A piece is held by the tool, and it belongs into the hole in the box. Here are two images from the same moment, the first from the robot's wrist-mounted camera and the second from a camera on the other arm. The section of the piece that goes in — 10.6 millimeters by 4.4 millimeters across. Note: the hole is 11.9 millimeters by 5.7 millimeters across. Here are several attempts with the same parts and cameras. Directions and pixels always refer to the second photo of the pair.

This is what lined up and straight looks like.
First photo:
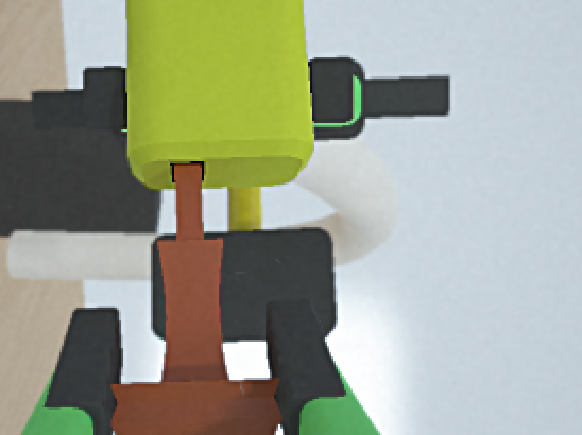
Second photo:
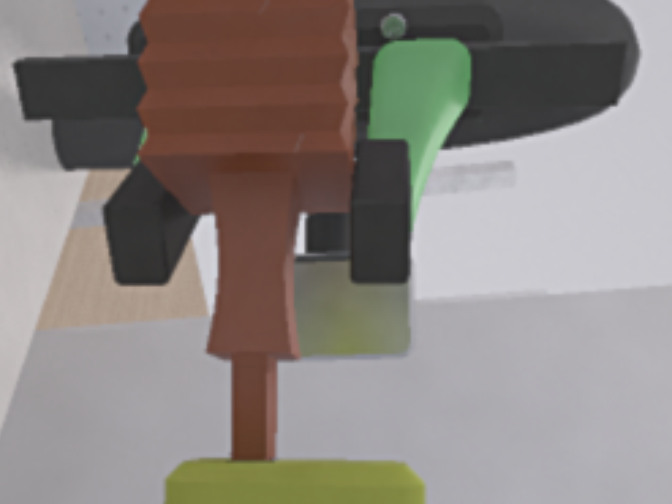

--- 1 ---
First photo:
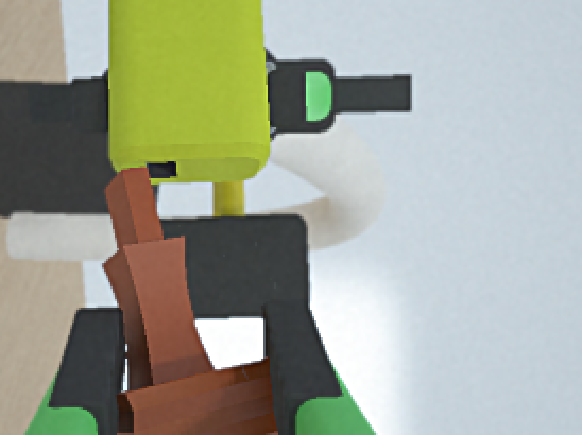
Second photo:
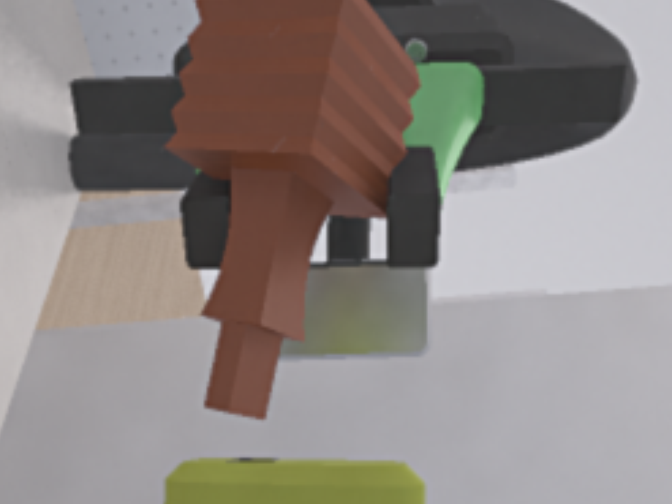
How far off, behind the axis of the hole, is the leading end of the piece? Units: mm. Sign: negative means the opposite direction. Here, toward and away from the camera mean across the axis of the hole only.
18.7

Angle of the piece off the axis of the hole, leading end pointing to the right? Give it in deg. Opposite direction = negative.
-11

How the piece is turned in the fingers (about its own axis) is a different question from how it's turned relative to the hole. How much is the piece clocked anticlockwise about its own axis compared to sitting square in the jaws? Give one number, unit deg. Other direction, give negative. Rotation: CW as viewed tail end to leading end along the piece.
-23

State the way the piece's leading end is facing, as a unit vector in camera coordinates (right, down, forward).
[-0.21, 0.98, 0.03]

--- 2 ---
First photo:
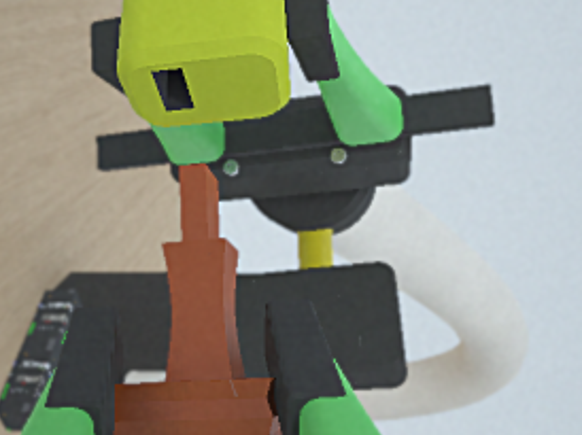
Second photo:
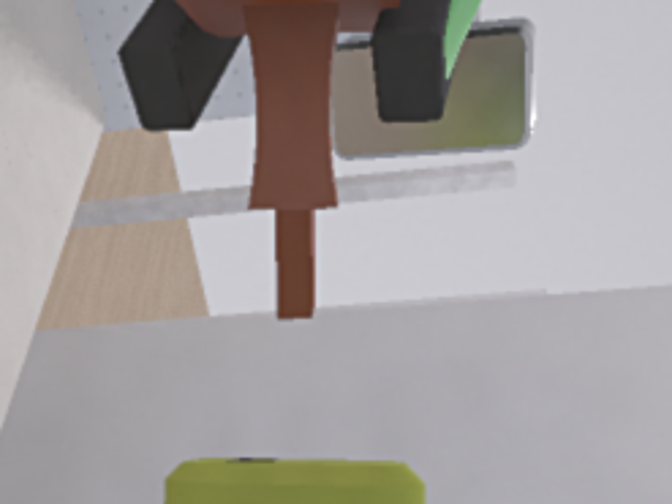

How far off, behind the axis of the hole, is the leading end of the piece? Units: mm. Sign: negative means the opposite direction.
-0.2

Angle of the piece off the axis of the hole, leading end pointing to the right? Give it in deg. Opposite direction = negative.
2

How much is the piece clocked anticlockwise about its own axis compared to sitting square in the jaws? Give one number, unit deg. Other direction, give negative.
13

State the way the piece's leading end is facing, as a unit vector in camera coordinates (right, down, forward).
[0.02, 0.96, 0.29]

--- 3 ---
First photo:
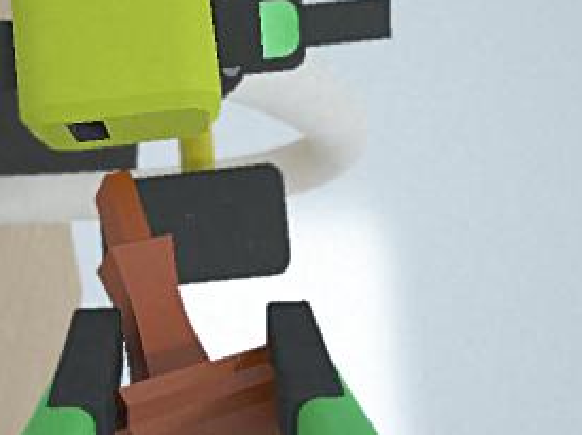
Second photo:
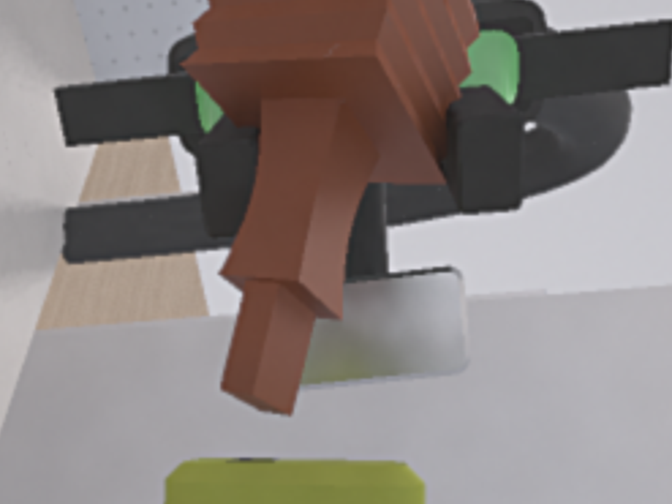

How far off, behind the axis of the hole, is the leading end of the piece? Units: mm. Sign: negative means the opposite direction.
-10.0

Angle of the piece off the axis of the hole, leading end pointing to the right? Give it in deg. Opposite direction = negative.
-13

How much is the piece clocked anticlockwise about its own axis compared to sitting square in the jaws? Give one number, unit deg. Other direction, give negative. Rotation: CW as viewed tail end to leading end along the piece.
-19

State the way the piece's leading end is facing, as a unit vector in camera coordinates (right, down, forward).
[-0.23, 0.97, -0.11]

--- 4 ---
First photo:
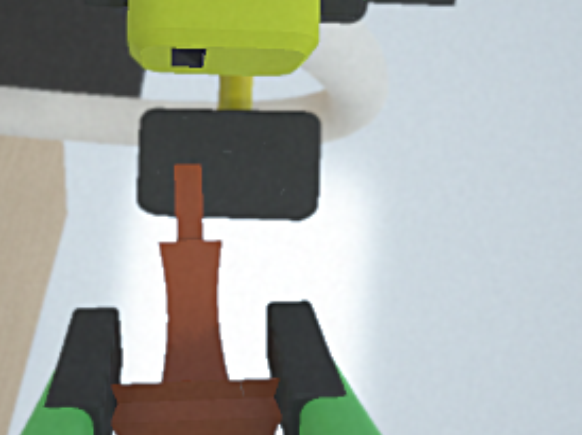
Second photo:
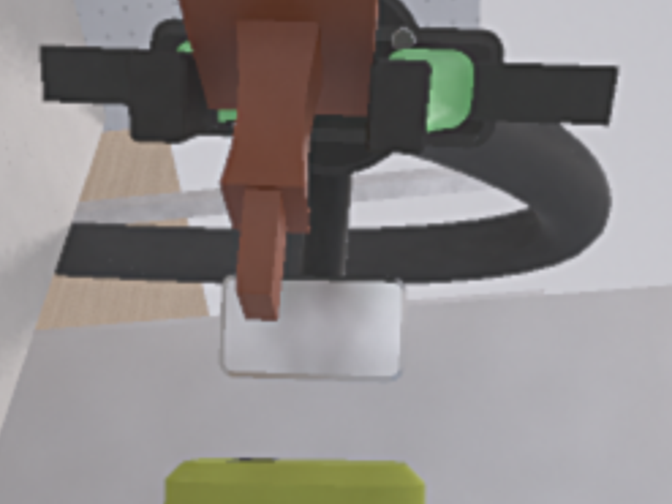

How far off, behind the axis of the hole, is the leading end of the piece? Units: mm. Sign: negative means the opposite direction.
-3.2

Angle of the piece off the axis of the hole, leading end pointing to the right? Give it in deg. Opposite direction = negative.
-4

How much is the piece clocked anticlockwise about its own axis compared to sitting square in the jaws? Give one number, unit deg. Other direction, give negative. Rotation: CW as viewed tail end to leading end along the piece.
0

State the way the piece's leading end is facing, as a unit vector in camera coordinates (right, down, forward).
[-0.09, 0.98, -0.16]
